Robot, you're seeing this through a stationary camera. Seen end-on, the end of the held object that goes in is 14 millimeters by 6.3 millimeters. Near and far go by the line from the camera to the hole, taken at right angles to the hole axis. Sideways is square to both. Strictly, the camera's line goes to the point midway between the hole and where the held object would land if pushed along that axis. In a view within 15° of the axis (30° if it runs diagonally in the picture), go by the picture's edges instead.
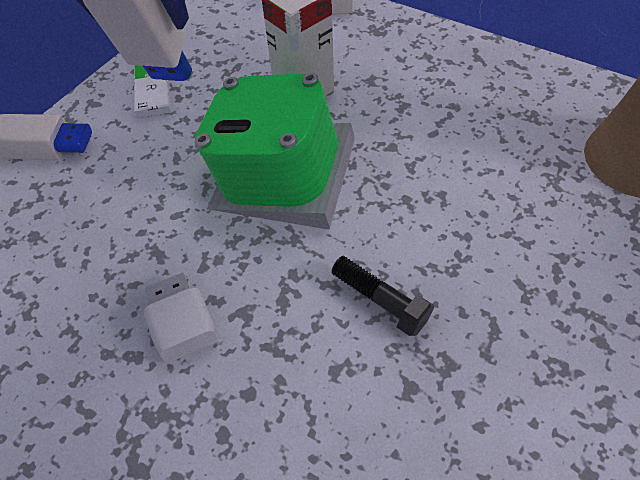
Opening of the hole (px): (232, 126)
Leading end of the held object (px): (170, 71)
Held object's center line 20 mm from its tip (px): (144, 29)
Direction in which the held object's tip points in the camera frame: [0.12, 0.32, 0.94]
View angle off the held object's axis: 40.4°
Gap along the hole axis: 33.0 mm
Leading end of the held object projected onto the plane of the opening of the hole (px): (210, 147)
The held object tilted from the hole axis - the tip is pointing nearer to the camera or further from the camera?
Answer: Further
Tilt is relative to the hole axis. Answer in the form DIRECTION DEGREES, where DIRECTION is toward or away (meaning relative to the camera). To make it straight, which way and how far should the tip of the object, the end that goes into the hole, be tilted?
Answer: toward 19.7
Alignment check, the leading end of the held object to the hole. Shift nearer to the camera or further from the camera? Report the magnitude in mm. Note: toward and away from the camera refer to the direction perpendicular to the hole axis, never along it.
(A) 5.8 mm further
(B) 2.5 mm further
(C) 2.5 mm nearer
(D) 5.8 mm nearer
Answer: A
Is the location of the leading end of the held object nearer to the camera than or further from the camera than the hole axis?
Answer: Nearer
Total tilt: 19.8°
